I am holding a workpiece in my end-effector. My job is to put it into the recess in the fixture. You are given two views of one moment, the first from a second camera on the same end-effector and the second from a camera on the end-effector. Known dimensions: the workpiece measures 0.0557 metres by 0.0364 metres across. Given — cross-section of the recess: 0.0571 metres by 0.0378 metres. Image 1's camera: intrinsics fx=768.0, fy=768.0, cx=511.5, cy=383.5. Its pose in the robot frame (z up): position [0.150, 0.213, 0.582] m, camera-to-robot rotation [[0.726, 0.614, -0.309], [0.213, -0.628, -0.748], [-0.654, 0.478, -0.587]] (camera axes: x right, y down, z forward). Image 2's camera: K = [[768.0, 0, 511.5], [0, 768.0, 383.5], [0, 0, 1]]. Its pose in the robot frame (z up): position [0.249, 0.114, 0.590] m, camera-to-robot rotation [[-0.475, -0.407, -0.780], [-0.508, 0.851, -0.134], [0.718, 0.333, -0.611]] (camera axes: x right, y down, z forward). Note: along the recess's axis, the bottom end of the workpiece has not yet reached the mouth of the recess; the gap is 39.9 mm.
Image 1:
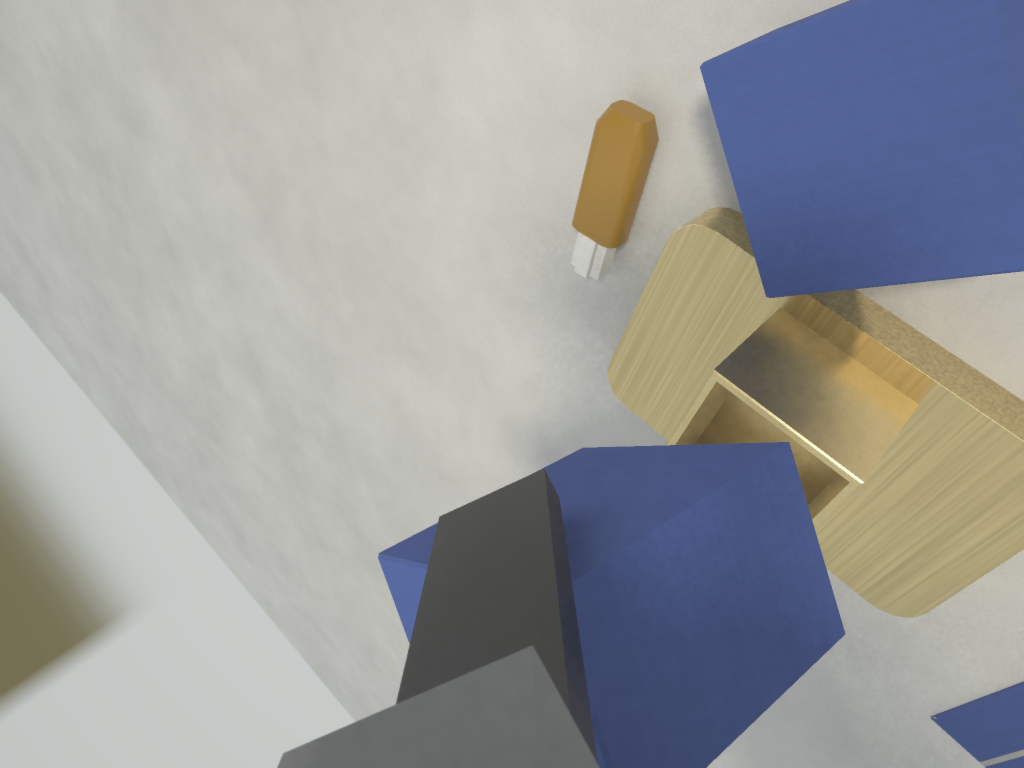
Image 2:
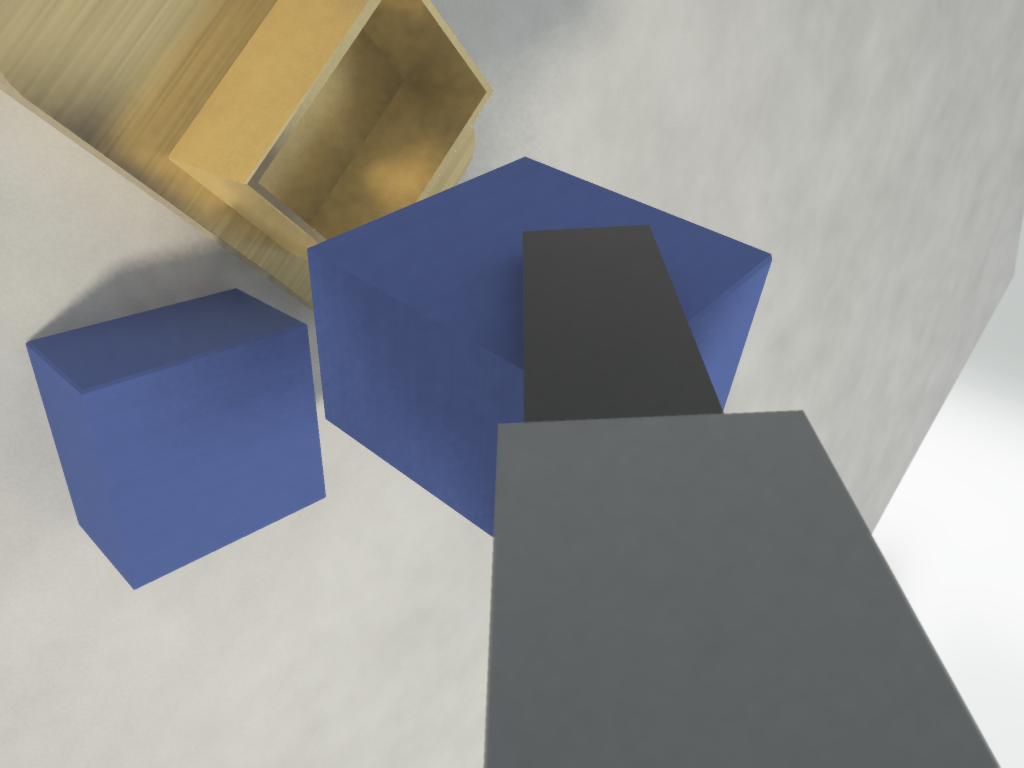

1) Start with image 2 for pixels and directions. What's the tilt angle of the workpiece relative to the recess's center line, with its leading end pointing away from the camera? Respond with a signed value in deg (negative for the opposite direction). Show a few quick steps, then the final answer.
Leading end at (426, 281)
20 mm back along its center line: (504, 322)
If it were straight, that would be at (498, 308)
The difference has a component of 10.9 px away from the camera
At about 3.58 px/mm, that's 10.9 / 3.58 = 3.0 mm
Its back end leans asin(3.0 / 20) = 9° that way, so its leading end points towards the camera
=> -9

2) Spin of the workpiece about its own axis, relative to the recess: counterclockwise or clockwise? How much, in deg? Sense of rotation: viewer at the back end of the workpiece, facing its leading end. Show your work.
Across its leading end, its midline runs from (426, 352) to (426, 198)
Matched to the recess, that would run from (461, 317) to (384, 236)
So it's rolled about 38° clockwise
=> 38° clockwise

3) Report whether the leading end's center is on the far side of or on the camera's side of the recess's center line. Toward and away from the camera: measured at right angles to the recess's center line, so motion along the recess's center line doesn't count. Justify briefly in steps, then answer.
Image 2: leading end at (426, 281), recess at (384, 132)
Image 1: leading end at (698, 527), recess at (729, 493)
Let g be the gap along the axis, d the offset away from image 2's camera, and s the offset downward in image 2
s ≈ 27.5 mm
In image 2 it looks 12.5 mm out along the axis: 0.62 g + 0.78 d - 0.09 s = 12.5
In image 1 it looks -0.3 mm across the axis (right is positive): -0.91 d - 0.41 s = -0.3
Solving: g = 39.3 mm, d = -12.1 mm
=> camera's side
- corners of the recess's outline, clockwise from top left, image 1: (716, 381), (850, 482), (741, 589), (638, 501)
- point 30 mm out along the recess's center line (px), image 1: (669, 562)
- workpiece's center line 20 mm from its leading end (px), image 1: (632, 572)
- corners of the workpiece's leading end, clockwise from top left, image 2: (307, 249), (520, 159), (508, 302), (325, 412)
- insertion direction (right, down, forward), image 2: [-0.72, -0.33, 0.61]
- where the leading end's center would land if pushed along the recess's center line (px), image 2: (313, 237)
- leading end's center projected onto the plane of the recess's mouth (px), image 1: (785, 427)
